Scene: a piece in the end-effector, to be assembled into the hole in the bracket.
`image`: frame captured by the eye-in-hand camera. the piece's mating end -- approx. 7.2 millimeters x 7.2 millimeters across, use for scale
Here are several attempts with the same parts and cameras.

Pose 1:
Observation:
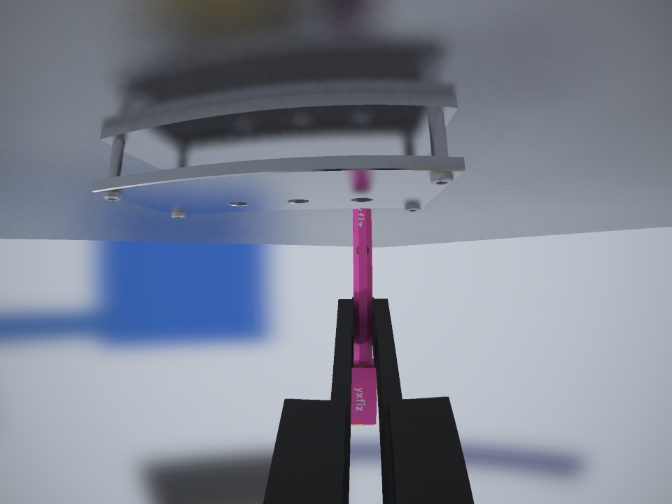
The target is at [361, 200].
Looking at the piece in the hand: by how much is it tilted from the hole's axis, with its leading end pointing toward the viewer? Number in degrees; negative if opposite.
0.0
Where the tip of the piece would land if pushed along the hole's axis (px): [361, 200]

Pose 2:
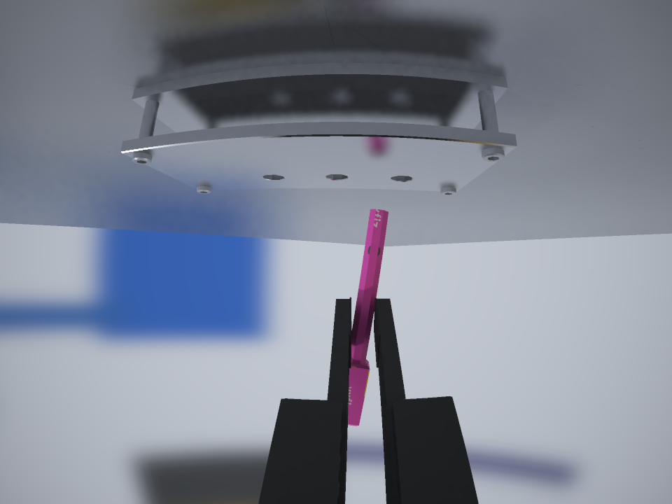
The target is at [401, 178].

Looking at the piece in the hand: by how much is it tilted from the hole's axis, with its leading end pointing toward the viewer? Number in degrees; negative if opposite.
-1.5
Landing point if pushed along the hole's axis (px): [379, 181]

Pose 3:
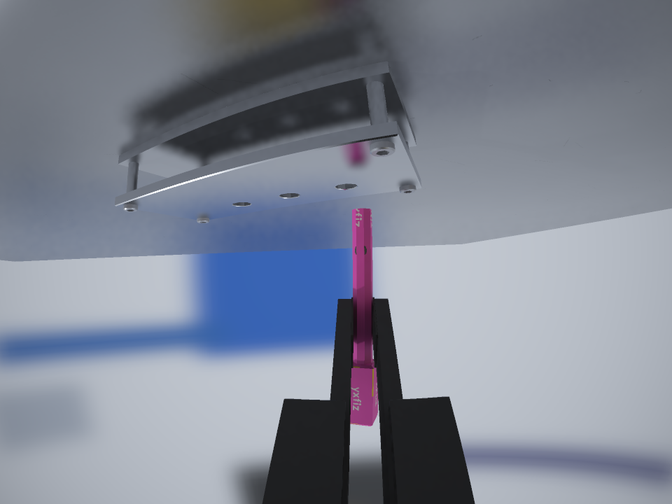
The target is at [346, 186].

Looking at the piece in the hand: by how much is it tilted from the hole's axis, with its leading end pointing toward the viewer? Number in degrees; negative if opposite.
1.3
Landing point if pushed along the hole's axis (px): [360, 186]

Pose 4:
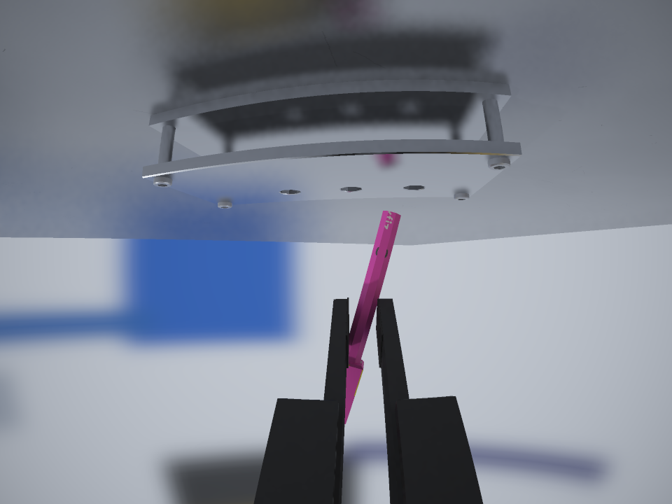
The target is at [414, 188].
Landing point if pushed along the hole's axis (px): [390, 188]

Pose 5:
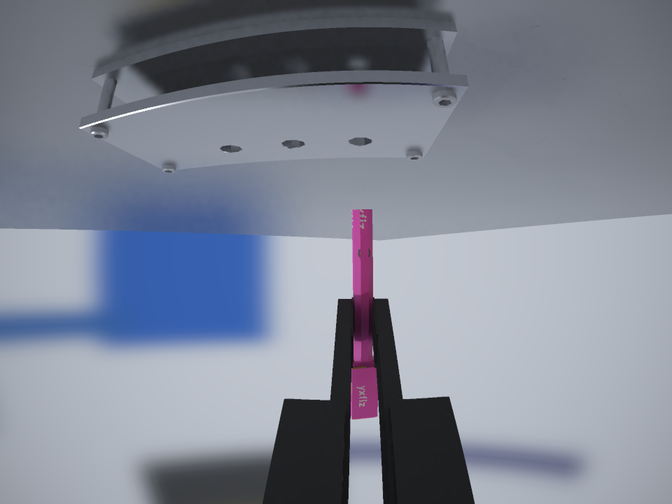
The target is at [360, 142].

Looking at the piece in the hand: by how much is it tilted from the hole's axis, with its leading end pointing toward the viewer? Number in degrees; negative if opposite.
8.8
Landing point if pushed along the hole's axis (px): [360, 146]

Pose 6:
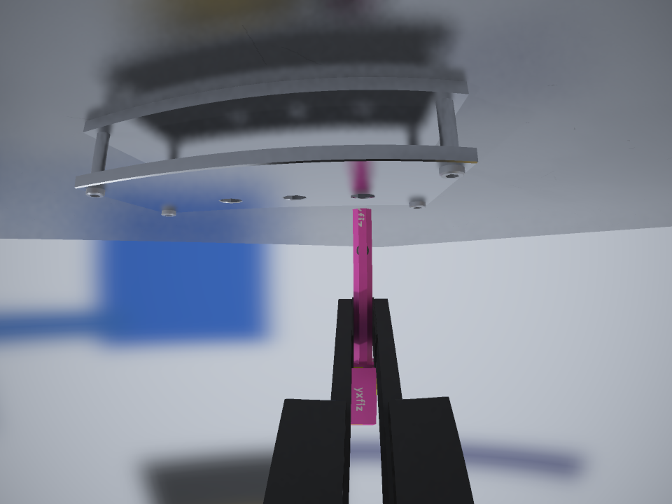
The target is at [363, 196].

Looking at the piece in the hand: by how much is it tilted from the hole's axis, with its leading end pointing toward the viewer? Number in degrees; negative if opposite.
0.0
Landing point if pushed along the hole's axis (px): [361, 201]

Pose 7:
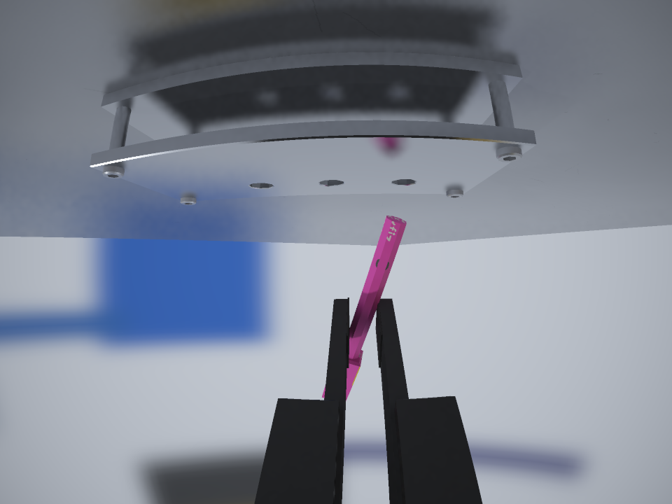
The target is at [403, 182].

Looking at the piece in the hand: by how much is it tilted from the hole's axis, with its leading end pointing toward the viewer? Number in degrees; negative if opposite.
22.0
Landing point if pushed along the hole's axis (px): [395, 182]

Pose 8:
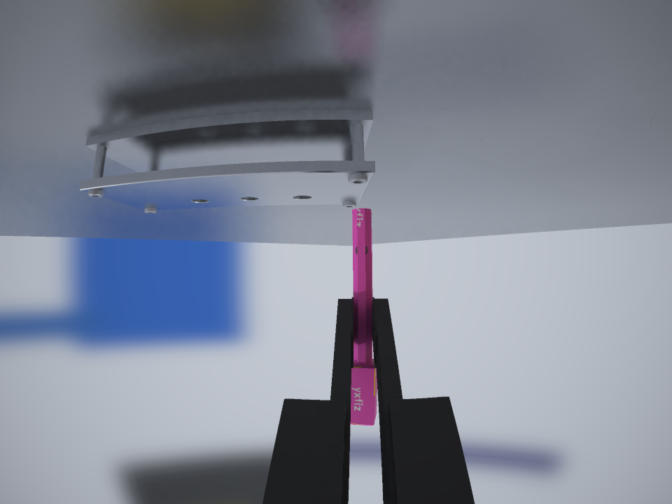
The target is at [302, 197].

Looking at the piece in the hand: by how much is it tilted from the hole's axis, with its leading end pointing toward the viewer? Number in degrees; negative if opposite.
0.0
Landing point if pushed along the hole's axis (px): [361, 185]
